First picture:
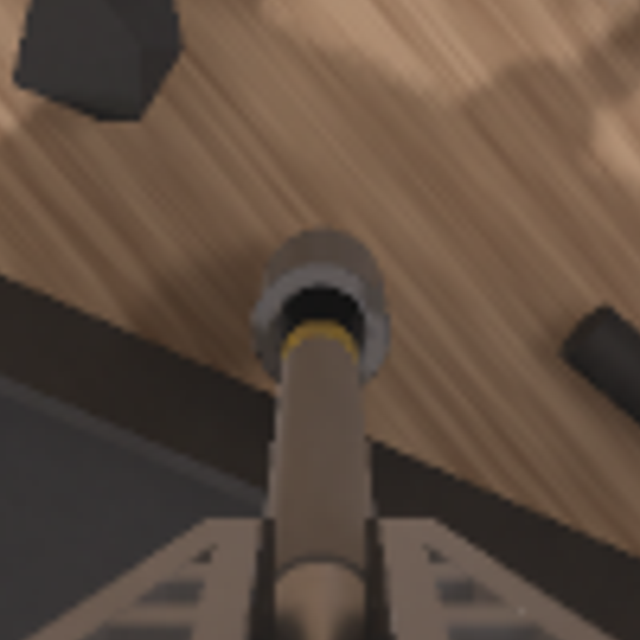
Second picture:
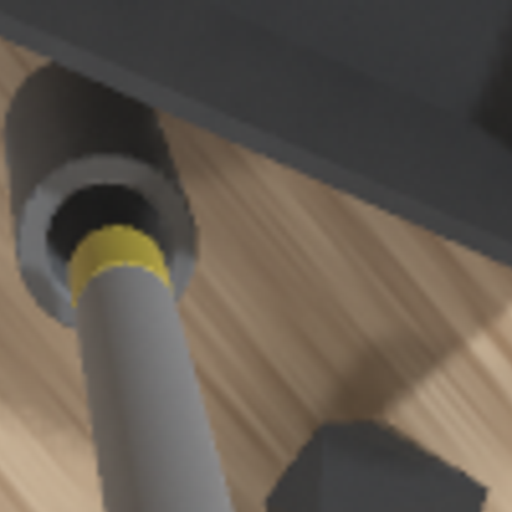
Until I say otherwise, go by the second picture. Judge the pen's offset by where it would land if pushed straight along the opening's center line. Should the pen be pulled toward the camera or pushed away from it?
pushed
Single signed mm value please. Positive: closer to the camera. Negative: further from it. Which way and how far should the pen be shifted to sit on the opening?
-1.4
